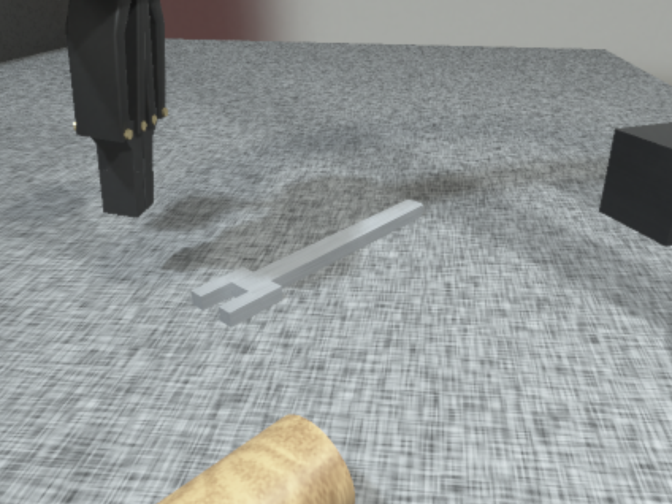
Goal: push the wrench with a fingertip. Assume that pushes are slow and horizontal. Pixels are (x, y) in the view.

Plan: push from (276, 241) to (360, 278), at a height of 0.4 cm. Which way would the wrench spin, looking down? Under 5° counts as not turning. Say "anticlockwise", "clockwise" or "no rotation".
anticlockwise
